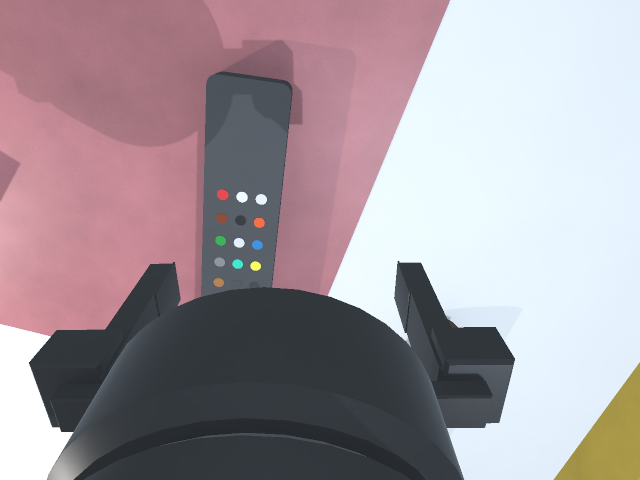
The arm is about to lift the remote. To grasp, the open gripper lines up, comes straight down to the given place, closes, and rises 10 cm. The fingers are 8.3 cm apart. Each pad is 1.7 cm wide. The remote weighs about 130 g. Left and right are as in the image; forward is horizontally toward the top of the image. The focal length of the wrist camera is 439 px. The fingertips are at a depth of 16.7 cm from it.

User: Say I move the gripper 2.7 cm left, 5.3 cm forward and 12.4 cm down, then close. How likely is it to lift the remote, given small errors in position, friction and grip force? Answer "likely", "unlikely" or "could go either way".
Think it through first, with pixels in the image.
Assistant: Open fingertips: (177, 92) and (320, 92)
Their height above the table: 1.0 cm
Way in: clear.
The fingers overlap it by 0.9 cm from their tips.
Width at the pads: 4.8 cm
Once gripped, the pads press on it head-on.
Weight: about 130 g
Center of mass: (242, 220), 8.2 cm horizontally from the middle of where it's gripped
The pads can hold that.
Answer: likely

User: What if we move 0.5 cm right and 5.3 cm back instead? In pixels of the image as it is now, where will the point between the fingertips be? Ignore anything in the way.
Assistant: (303, 385)

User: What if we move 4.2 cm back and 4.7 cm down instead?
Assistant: (294, 302)

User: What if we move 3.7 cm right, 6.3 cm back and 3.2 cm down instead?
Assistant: (367, 354)

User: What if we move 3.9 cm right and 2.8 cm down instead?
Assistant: (379, 246)

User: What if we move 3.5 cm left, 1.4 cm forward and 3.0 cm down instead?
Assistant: (208, 216)

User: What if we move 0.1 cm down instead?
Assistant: (287, 279)

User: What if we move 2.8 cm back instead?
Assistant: (289, 339)

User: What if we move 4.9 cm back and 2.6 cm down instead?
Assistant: (293, 340)
